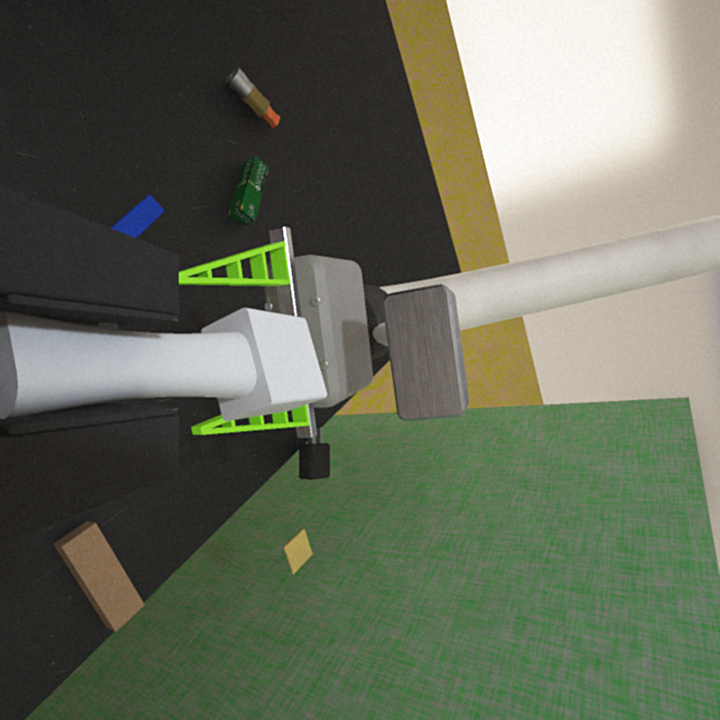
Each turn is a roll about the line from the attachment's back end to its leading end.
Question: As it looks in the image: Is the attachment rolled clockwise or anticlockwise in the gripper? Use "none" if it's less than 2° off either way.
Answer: anticlockwise
